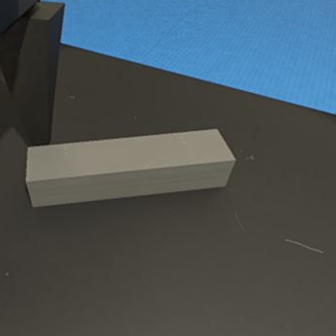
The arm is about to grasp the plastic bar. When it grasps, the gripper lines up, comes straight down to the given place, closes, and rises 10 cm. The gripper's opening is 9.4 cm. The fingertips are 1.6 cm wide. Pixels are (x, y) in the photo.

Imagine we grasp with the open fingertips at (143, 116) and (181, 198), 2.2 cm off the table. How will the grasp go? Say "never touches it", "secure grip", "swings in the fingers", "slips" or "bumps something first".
secure grip
